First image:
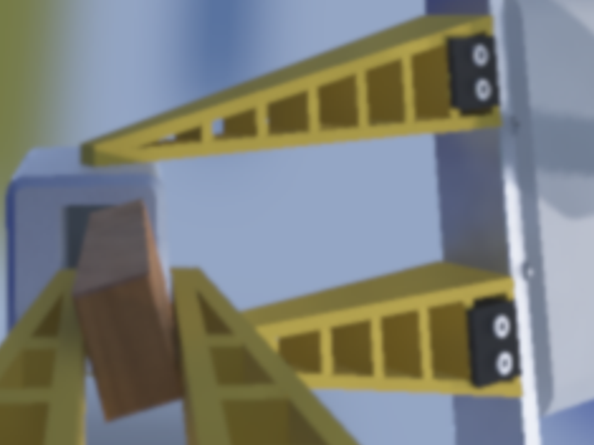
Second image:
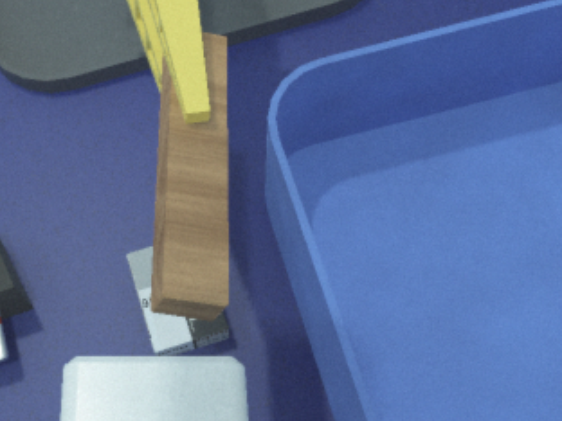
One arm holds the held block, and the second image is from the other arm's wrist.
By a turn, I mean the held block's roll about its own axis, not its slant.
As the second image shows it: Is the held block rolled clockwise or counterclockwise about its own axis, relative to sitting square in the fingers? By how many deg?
Clockwise, 15 degrees

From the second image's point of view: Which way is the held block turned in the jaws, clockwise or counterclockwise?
Clockwise

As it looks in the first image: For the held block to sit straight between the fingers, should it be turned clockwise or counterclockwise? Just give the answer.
Clockwise
